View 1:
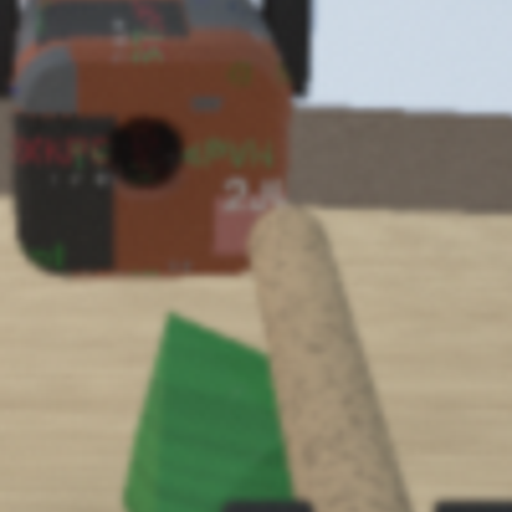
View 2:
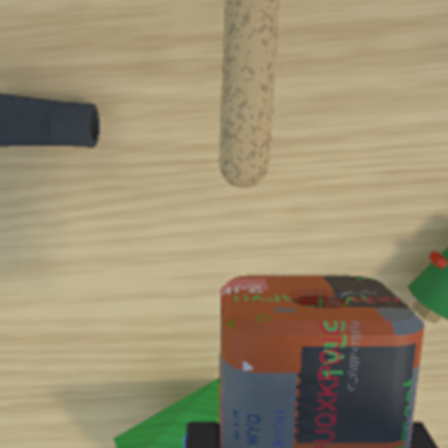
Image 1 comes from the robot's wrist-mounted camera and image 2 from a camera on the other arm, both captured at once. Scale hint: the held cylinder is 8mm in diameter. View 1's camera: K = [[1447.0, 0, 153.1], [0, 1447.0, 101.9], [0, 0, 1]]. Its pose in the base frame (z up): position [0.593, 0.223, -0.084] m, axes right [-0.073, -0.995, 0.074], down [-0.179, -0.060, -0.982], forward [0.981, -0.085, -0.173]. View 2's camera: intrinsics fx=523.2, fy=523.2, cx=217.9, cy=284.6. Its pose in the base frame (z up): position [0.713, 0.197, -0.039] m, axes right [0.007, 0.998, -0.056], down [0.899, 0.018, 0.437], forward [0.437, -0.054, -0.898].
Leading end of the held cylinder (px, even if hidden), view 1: (284, 228)
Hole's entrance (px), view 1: (145, 156)
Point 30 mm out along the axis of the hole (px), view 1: (161, 275)
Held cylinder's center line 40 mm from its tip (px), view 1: (340, 454)
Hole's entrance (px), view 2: (319, 297)
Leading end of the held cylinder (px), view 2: (242, 187)
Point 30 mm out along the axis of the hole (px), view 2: (331, 111)
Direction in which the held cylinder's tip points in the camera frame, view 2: [-0.04, 0.96, 0.27]
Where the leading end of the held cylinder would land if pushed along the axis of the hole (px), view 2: (240, 296)
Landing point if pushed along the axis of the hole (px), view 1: (261, 161)
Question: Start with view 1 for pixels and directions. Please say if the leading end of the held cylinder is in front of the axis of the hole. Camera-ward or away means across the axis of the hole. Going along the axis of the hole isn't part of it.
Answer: No
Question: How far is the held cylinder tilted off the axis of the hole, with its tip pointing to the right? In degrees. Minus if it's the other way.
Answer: 2
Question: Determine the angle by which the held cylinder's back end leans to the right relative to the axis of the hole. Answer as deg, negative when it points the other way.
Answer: -2
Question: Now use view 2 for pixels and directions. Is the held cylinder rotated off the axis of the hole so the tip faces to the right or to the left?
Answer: Left
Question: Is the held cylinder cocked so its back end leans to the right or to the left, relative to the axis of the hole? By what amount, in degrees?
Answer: Right, 2°
